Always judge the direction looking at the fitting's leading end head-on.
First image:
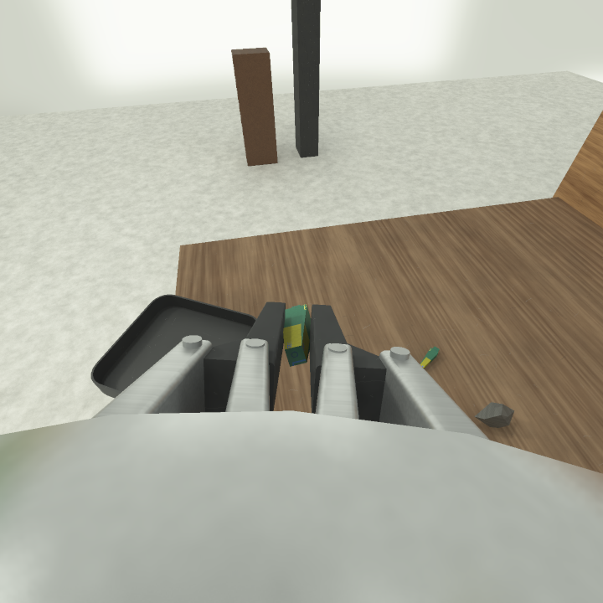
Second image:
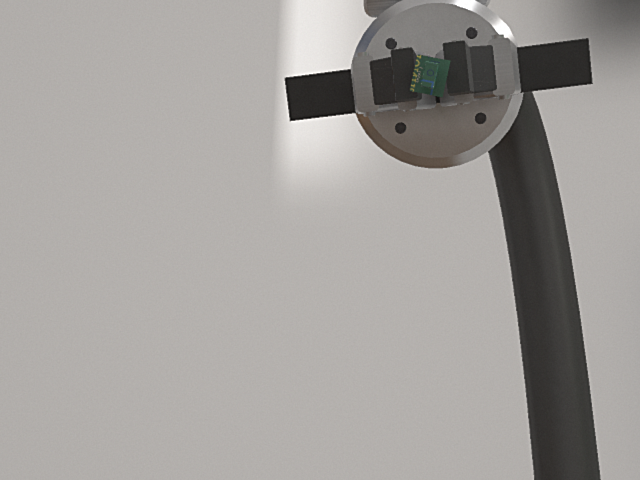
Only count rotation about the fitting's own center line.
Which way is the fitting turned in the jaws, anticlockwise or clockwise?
clockwise

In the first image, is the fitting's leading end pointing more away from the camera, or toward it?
away

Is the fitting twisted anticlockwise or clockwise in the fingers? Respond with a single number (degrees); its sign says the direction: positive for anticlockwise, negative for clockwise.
-18
